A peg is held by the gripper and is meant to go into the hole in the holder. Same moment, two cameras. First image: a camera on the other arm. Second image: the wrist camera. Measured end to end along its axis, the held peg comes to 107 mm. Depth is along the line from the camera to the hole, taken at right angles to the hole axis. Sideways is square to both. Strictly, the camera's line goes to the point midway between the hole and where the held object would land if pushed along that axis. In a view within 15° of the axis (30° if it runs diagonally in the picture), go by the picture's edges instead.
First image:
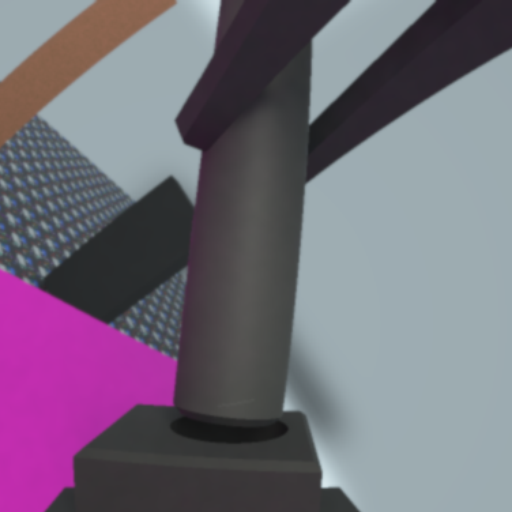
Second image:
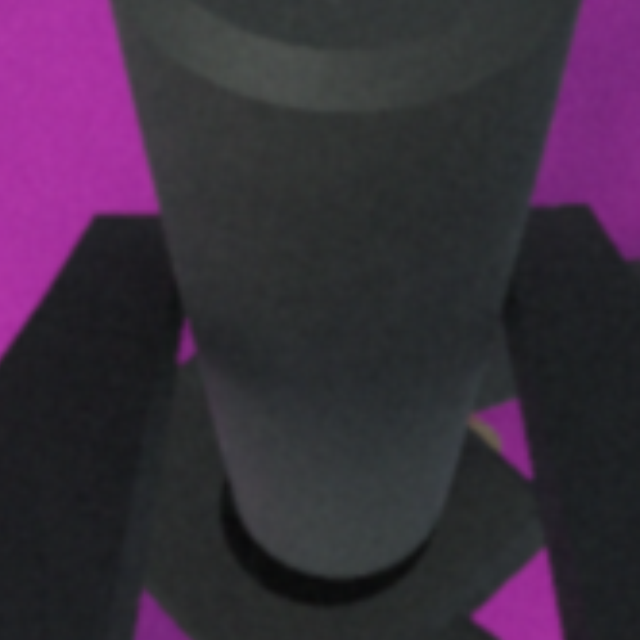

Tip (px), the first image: [226, 417]
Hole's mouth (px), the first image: [229, 426]
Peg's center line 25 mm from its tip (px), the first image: [240, 298]
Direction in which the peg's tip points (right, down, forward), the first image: [-0.11, 0.99, -0.02]
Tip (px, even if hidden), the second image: [340, 480]
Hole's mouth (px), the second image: [328, 502]
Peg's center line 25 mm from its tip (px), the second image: [341, 416]
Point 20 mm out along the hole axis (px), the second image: [303, 457]
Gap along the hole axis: 1.3 mm
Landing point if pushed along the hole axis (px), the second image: [341, 483]
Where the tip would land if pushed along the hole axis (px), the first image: [226, 423]
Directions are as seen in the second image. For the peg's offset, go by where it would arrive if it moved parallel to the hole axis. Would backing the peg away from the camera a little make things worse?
Yes
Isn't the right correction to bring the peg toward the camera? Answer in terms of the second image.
Yes
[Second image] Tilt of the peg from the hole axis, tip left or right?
Left
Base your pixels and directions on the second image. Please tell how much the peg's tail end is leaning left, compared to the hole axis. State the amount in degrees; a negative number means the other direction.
-6
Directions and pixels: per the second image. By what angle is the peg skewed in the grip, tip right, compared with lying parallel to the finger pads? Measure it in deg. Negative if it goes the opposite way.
-1
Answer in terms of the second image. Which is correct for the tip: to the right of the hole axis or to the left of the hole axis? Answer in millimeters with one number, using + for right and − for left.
2.3
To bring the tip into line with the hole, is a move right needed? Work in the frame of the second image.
No
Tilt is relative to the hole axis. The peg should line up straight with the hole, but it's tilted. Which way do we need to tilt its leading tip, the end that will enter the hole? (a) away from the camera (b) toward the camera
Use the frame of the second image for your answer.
b
